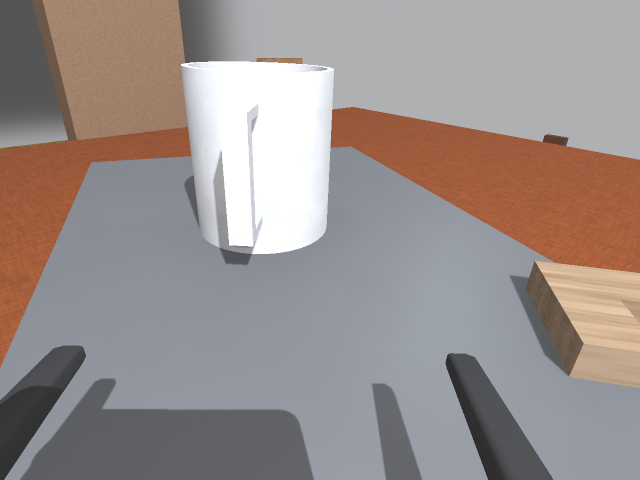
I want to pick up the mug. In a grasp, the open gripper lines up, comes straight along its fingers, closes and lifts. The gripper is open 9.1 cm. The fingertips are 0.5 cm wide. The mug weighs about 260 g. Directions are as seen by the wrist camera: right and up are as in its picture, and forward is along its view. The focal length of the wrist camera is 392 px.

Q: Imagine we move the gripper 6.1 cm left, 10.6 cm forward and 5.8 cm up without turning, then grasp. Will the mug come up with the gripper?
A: Yes.
